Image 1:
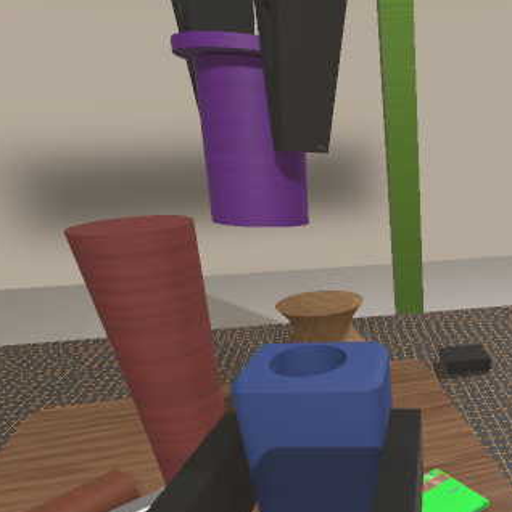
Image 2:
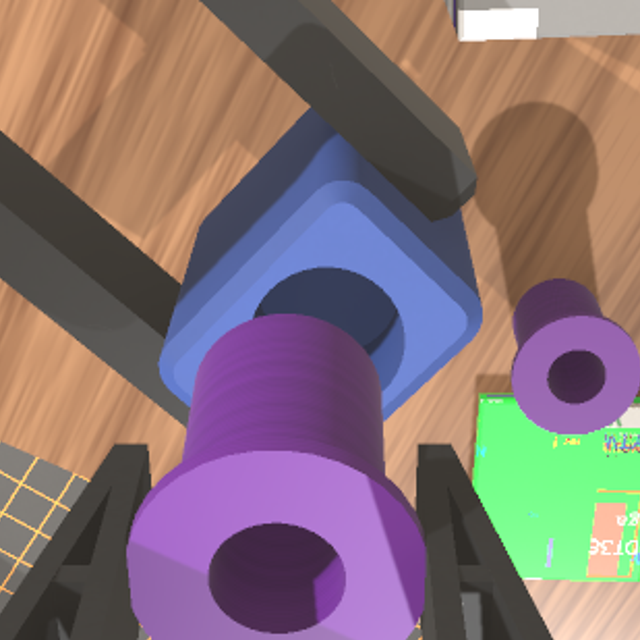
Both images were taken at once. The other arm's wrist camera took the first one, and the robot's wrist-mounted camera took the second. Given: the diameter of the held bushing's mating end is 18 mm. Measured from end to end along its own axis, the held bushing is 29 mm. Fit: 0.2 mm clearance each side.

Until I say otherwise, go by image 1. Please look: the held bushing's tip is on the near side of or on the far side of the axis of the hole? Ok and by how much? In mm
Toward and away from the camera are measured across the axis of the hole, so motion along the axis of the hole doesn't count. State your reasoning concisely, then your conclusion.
Image 1: tip at (261, 221), hole at (308, 359)
Image 2: tip at (287, 398), hole at (327, 342)
Let g be the gap along the axis, d the offset away from image 1's camera, and s the offset to the right in image 1
s ≈ -5.0 mm
In image 1 it looks 27.7 mm out along the axis: 0.92 g + 0.39 d + 0.01 s = 27.7
In image 2 it looks -3.5 mm across the axis (right is positive): 0.91 d - 0.42 s = -3.5
Solving: g = 32.8 mm, d = -6.2 mm
Answer: near side, 6.2 mm
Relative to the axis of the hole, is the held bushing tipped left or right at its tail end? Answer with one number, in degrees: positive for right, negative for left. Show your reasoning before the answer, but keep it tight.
Tip at (261, 221)
20 mm back along its center line: (252, 104)
If it were straight, that would be at (241, 103)
The difference has a component of 11.0 px right
At about 5.86 px/mm, that's 11.0 / 5.86 = 1.9 mm
Its tail end leans asin(1.9 / 20) = 5° that way, so its tip points left
Answer: 5
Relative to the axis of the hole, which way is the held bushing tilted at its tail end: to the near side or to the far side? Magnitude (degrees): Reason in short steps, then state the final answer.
If it were straight, the held bushing would be seen about 81° from end-on
It's seen about 84° from end-on
Its tail end leans 84 - 81 = 3° to the far side, so its tip points to the near side
Answer: far side, 3 degrees
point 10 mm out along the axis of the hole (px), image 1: (302, 319)
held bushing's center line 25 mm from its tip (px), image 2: (278, 553)
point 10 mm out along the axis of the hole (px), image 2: (325, 375)
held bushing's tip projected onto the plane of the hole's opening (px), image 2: (298, 282)
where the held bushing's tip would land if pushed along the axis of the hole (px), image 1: (288, 373)
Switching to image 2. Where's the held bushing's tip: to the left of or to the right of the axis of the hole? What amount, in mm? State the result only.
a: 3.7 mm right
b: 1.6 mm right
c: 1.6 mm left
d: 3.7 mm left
d
